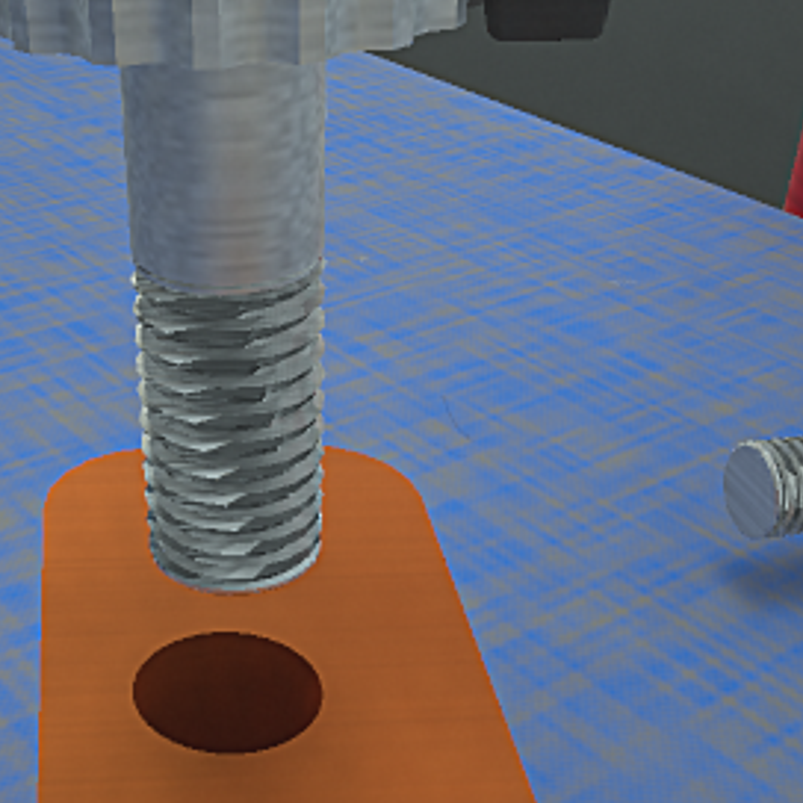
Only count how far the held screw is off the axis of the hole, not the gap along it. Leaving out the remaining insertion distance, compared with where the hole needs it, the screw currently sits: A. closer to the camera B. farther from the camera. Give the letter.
B
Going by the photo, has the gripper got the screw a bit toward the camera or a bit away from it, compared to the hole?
A bit away from the camera, 8 mm.
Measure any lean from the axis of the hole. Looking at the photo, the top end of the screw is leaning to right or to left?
left
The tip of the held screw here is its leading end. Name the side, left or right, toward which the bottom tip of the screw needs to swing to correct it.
left
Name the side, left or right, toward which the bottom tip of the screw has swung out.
right
